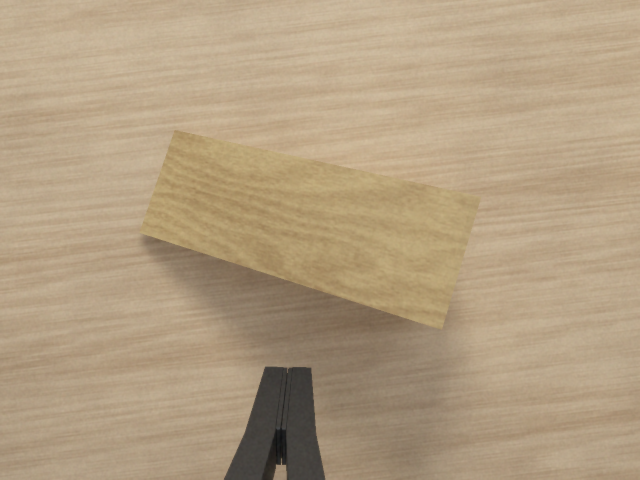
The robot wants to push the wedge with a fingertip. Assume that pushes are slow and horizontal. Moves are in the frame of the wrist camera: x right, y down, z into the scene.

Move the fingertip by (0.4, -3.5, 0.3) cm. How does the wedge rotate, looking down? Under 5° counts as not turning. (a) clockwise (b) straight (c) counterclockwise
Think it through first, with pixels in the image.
The push goes from (288, 383) to (302, 262).
In the image, it goes mostly up.
The center of mass is at (335, 233).
The push's line passes left of the center of mass.
Pushing up, left of the center of mass, turns it clockwise.
Answer: a
